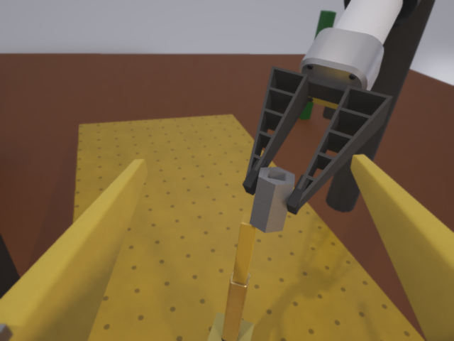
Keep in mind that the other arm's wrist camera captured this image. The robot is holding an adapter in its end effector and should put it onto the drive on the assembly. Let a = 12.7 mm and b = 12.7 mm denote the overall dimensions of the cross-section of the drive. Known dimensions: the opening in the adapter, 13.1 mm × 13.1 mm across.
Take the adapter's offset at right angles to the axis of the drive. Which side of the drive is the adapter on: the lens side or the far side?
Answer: the lens side

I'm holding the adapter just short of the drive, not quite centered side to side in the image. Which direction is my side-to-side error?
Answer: Rightward.

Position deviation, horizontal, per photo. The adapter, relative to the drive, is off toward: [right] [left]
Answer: Right

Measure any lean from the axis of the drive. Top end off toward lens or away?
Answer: away

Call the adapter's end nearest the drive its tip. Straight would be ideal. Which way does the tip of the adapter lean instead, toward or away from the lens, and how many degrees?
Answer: Toward the lens, 7°
